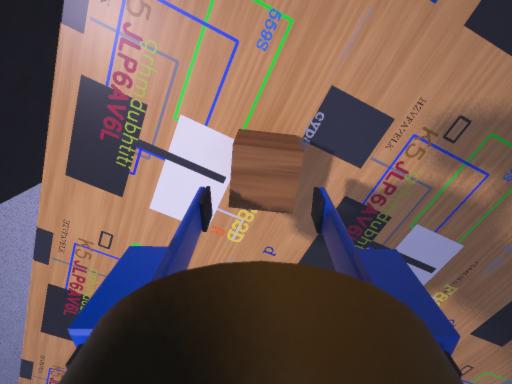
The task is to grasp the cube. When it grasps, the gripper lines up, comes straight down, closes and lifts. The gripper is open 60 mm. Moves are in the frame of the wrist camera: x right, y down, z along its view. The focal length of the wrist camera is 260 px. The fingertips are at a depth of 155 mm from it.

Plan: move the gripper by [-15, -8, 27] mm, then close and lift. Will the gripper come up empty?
Yes.

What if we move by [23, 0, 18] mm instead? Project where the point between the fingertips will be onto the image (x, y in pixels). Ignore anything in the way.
[295, 199]

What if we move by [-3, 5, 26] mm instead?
[256, 207]

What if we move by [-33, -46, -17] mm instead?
[201, 116]

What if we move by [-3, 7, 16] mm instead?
[256, 210]

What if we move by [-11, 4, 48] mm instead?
[245, 203]

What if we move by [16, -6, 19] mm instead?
[284, 190]

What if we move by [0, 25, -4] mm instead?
[261, 244]
